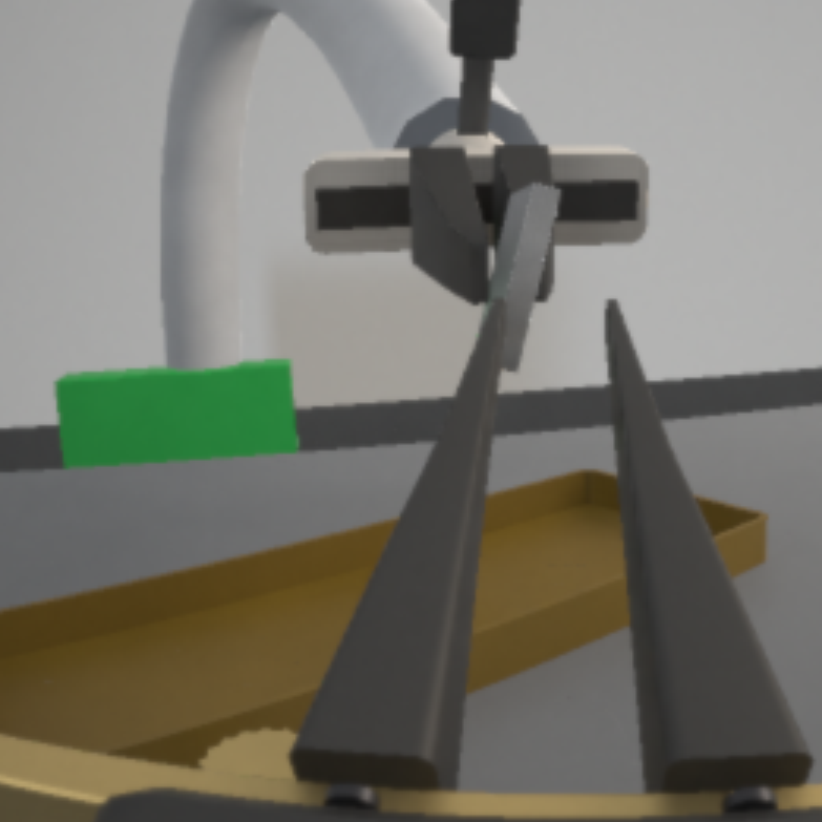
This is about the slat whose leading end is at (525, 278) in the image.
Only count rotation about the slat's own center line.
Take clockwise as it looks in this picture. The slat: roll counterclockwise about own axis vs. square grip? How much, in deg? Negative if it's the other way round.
-15
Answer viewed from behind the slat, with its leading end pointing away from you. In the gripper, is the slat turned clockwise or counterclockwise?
counterclockwise
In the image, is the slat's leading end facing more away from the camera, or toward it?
toward
